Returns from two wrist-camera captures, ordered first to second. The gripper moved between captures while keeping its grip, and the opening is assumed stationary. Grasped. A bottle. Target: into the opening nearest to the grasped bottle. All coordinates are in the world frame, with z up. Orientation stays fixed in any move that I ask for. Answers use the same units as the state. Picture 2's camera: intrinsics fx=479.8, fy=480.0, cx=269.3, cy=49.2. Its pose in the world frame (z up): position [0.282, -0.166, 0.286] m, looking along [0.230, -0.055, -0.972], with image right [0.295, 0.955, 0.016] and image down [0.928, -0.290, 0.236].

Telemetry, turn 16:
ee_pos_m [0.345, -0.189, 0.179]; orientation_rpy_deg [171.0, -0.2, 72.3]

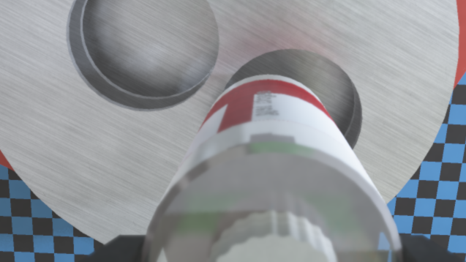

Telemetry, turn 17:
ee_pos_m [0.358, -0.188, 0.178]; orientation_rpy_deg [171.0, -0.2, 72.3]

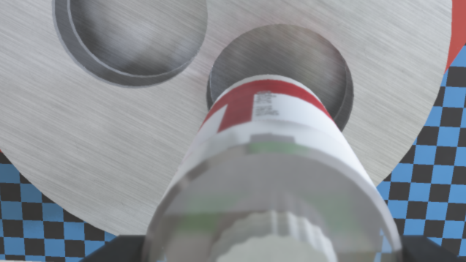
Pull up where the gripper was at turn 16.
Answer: [0.345, -0.189, 0.179]
